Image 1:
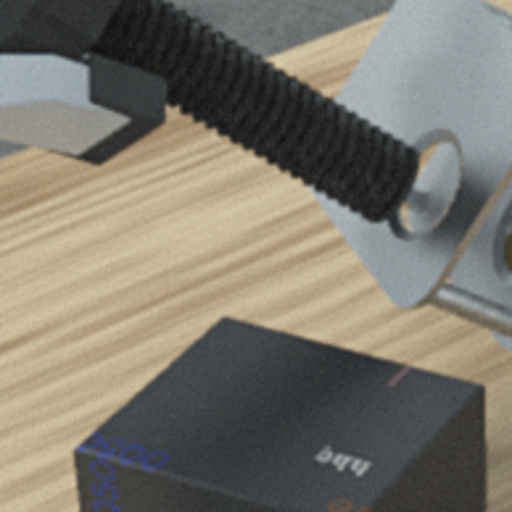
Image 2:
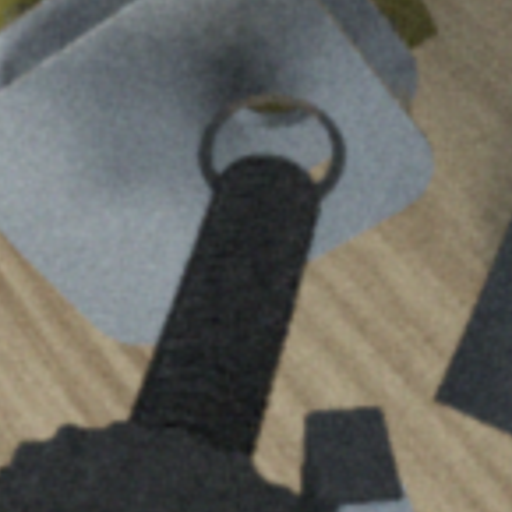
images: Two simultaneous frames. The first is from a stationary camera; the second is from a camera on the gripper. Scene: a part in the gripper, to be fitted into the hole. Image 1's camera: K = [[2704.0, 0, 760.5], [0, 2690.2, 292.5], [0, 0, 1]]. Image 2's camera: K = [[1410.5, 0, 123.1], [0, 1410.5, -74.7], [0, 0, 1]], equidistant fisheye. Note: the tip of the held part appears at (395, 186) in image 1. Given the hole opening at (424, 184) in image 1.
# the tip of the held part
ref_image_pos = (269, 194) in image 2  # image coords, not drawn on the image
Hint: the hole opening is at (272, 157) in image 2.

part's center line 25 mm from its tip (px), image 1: (279, 119)
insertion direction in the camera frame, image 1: [0.70, 0.32, 0.63]
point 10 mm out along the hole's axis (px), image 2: (271, 196)
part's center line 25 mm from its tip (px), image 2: (233, 307)
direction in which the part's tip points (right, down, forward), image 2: [0.27, -0.44, 0.86]
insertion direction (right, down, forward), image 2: [0.09, -0.41, 0.91]
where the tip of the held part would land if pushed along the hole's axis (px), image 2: (269, 182)
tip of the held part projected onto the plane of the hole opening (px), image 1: (408, 192)
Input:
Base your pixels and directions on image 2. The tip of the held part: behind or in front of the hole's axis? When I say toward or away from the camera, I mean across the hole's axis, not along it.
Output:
behind
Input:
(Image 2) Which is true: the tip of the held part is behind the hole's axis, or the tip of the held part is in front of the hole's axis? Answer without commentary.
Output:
behind
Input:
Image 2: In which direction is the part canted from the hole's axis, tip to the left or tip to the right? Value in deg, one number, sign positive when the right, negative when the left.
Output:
10
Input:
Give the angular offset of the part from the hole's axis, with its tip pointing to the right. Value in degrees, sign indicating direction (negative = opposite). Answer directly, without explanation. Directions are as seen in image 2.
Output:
10
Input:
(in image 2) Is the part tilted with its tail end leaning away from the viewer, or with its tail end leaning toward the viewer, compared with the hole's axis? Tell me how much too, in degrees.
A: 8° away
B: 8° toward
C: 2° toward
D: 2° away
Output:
D
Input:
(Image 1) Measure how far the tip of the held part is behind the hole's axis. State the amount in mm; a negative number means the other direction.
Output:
3.7
